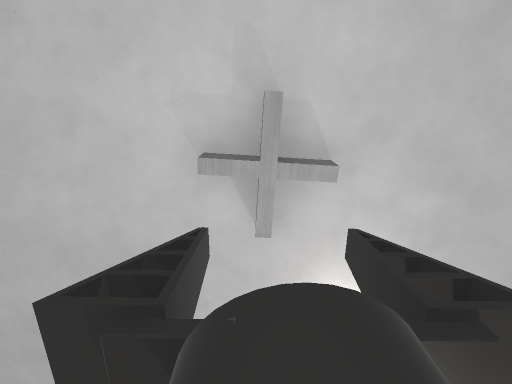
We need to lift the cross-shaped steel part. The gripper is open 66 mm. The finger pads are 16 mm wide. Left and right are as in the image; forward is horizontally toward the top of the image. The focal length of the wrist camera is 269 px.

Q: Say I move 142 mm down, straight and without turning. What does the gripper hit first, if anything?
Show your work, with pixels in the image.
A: Path of the gripper's tip: (277, 242) to (267, 174)
Height above the table: 153 mm to 11 mm
After 124 mm, a finger hits the cross-shaped steel part at (309, 170).
Answer: The cross-shaped steel part

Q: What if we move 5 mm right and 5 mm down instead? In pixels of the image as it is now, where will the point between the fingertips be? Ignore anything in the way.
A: (287, 237)

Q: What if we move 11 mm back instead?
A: (277, 262)

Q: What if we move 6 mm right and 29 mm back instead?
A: (287, 294)

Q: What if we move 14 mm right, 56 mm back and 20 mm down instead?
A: (296, 308)

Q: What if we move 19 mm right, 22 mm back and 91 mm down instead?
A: (292, 213)

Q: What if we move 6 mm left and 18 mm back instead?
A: (263, 275)

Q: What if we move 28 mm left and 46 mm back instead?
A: (223, 320)

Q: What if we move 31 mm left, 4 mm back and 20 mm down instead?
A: (220, 231)
